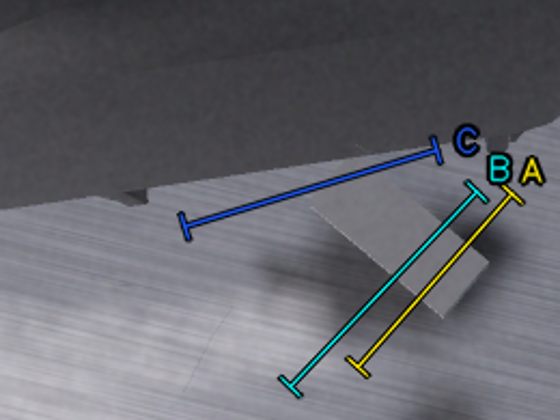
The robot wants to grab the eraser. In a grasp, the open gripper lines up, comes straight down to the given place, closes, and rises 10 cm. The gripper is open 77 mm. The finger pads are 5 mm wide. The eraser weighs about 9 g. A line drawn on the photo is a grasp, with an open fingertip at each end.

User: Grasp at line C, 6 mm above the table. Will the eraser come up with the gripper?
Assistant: No.
